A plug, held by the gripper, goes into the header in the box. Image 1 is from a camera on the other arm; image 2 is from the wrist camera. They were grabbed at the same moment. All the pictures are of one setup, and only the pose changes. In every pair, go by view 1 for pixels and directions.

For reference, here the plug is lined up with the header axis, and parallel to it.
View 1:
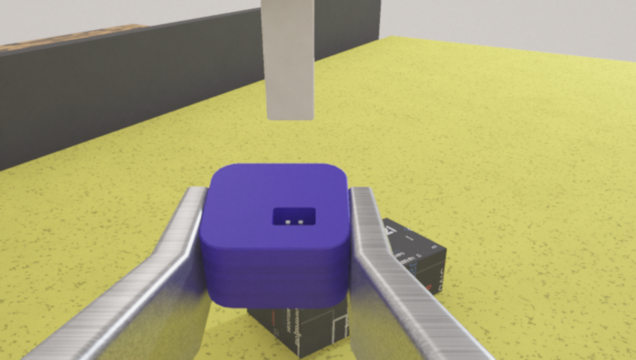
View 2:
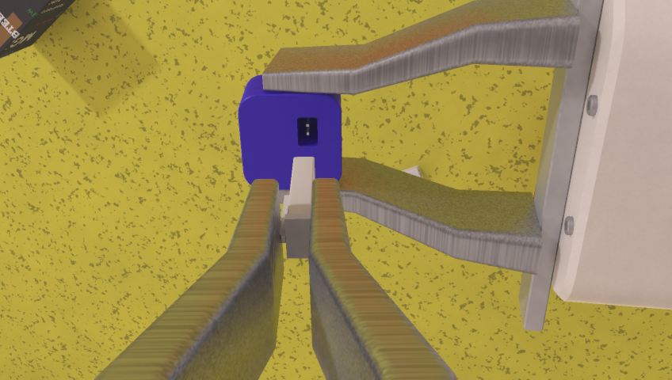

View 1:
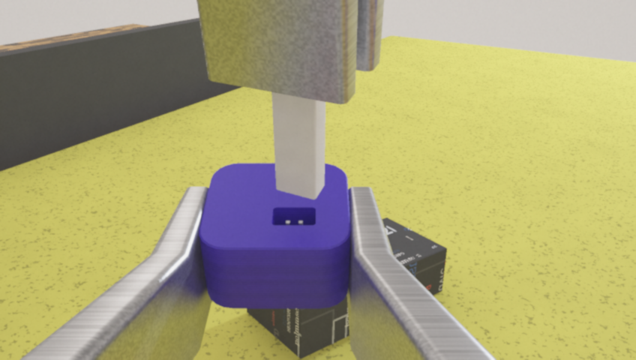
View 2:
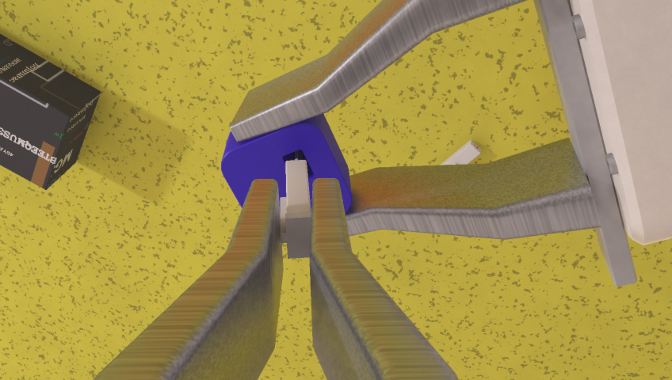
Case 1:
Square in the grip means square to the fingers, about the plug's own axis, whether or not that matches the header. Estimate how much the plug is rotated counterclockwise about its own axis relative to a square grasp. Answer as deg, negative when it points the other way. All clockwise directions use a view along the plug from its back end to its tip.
0
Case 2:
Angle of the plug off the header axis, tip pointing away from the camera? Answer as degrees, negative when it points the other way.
3
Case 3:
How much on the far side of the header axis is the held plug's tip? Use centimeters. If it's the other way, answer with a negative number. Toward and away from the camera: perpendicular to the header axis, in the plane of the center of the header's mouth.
-0.04
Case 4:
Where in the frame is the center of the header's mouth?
(294, 216)
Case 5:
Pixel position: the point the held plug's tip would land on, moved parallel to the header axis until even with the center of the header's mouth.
(301, 217)
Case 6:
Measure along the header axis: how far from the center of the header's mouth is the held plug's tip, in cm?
0.72 cm

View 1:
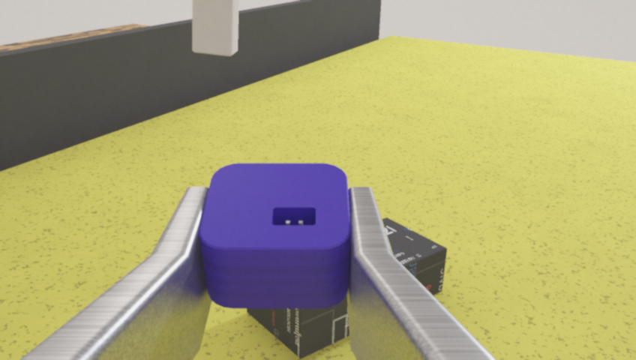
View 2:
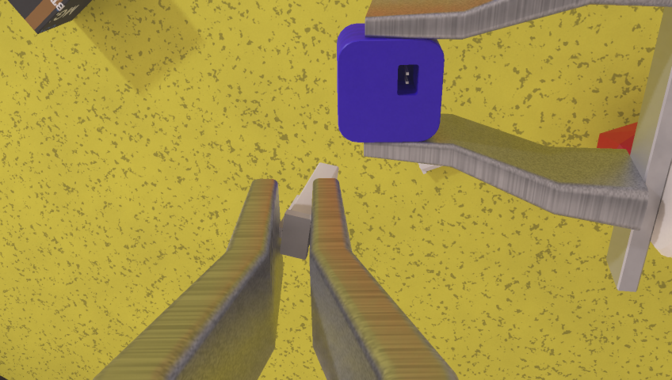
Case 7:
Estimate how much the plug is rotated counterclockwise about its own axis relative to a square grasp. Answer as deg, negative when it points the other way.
-9
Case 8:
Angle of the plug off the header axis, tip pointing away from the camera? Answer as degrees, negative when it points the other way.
-12
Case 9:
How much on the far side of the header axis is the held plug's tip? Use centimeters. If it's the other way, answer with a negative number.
2.32
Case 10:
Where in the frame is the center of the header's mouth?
(294, 216)
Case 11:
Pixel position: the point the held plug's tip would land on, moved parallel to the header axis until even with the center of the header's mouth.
(226, 154)
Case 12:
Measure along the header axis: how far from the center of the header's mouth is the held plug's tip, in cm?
2.46 cm

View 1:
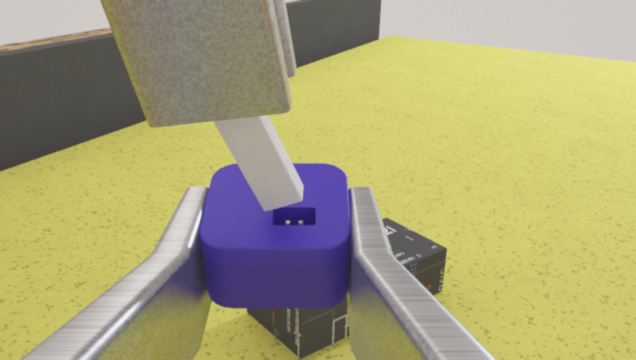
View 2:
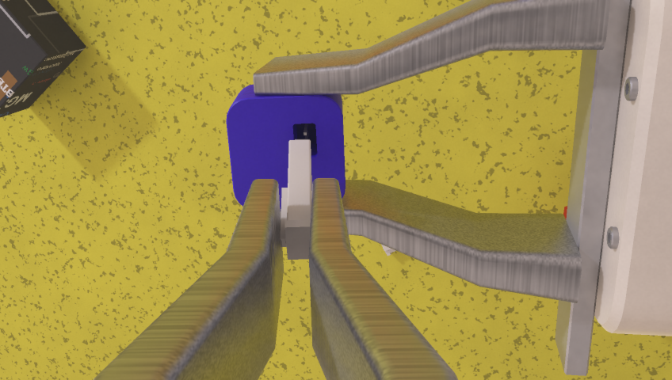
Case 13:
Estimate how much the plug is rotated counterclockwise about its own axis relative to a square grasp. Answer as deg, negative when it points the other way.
0
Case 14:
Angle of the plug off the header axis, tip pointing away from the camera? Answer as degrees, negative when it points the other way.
0
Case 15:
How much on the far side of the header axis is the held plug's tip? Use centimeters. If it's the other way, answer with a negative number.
0.12
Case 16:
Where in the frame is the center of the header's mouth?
(294, 216)
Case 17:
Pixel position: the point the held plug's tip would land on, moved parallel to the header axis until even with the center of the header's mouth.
(284, 212)
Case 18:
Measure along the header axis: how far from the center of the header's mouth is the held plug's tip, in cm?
0.34 cm

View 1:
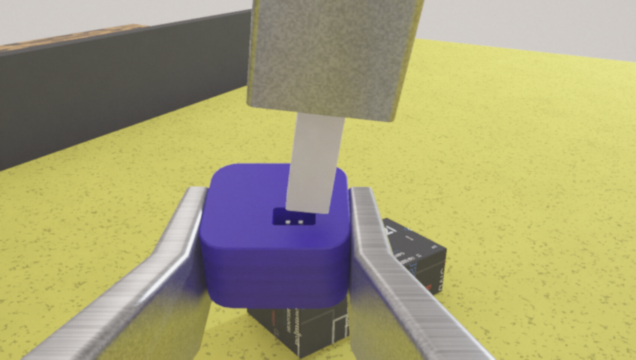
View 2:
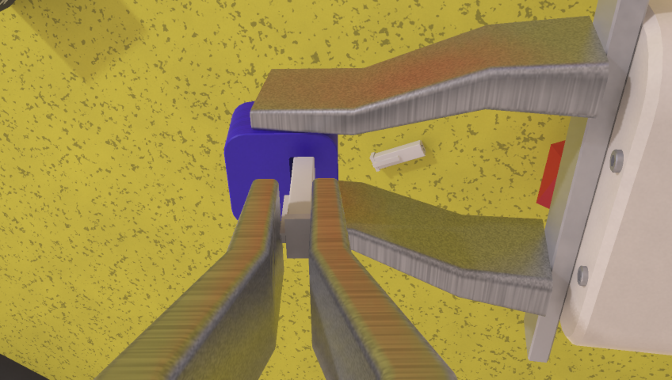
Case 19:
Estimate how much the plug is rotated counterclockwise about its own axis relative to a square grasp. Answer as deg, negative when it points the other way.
0
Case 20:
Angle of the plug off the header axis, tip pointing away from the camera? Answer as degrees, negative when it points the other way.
1
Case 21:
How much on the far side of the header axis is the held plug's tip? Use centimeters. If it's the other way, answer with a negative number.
-0.13
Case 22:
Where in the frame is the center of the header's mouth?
(294, 216)
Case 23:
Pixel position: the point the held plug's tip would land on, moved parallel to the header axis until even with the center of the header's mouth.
(307, 220)
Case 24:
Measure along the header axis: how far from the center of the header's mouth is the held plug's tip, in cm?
0.38 cm

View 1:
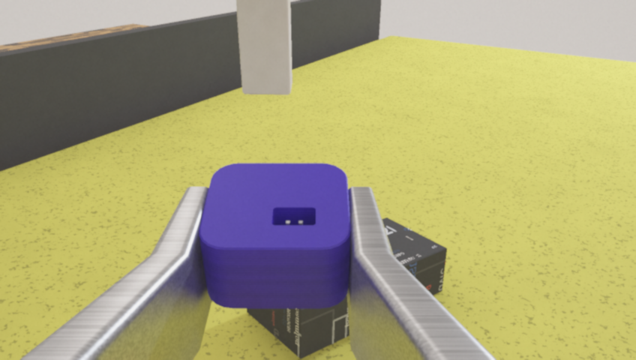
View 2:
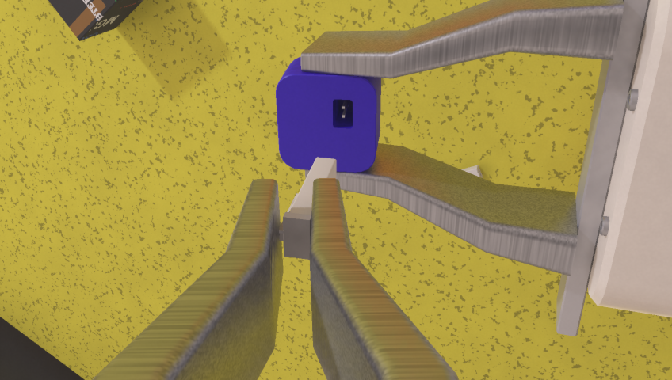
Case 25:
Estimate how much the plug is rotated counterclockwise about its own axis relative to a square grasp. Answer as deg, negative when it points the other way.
-2
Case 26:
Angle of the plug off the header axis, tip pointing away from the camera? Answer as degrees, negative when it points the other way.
-3
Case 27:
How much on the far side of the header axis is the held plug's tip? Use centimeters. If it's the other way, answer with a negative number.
0.08
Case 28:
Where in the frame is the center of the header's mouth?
(294, 216)
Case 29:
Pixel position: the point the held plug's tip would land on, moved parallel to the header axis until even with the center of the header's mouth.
(274, 214)
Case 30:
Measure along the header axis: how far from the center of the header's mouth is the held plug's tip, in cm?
2.75 cm
